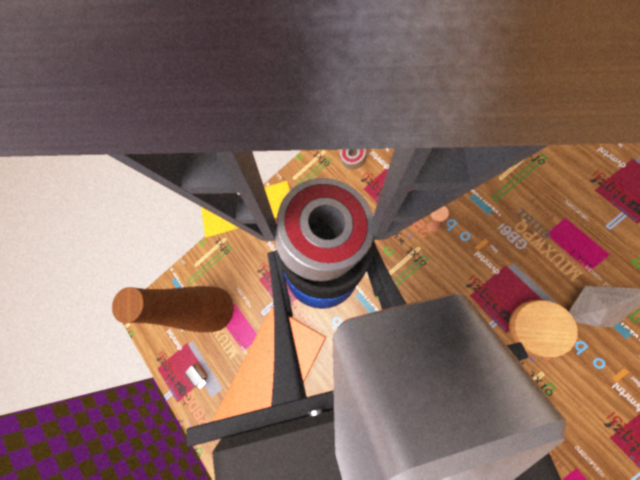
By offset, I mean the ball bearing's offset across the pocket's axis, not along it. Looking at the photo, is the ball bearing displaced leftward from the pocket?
Yes

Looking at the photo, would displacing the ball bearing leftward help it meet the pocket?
No

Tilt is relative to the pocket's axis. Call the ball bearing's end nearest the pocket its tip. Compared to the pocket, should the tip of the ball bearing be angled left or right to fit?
Right.

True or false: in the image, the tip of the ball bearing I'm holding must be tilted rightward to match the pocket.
True

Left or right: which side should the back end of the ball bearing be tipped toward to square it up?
Left
